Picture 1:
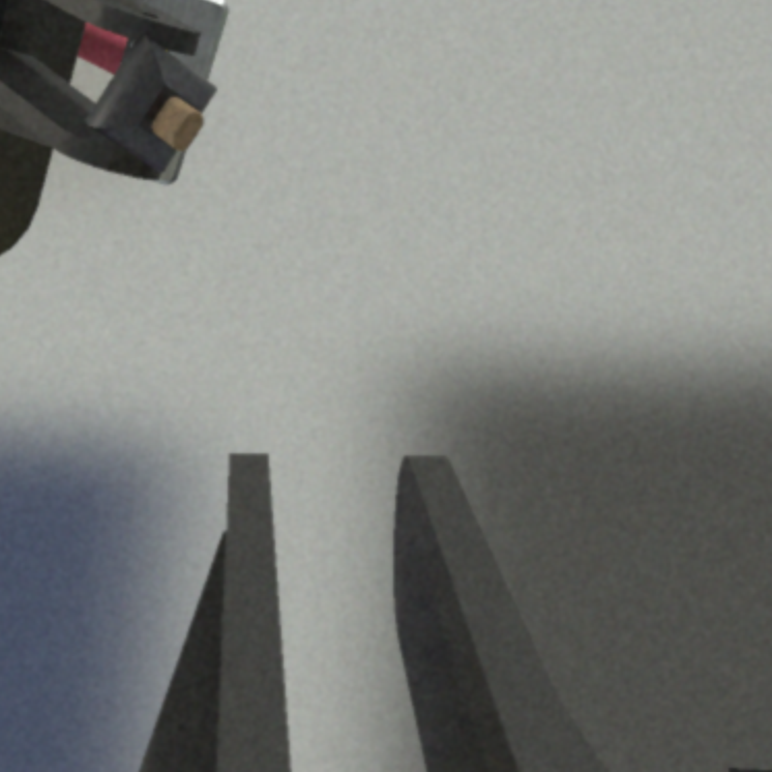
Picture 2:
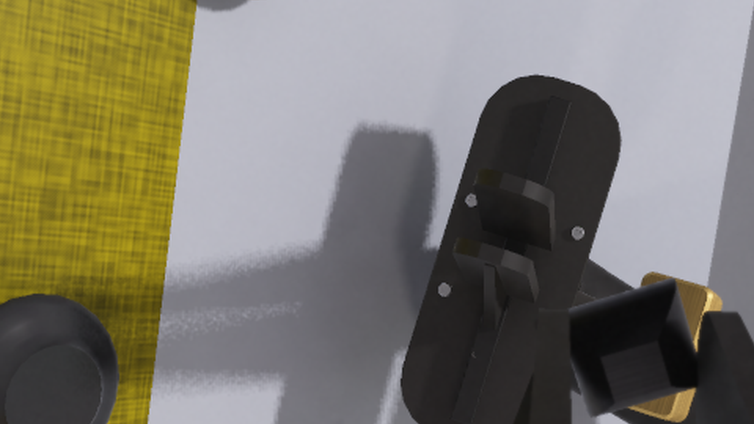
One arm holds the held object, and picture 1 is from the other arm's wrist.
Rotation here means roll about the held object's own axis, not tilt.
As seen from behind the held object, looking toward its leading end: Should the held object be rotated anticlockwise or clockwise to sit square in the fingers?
Clockwise

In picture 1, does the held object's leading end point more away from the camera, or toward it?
Toward

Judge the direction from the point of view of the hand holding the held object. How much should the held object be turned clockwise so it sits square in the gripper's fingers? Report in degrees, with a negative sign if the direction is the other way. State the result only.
18.1

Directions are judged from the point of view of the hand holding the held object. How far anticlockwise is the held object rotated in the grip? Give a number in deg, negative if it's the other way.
18.1
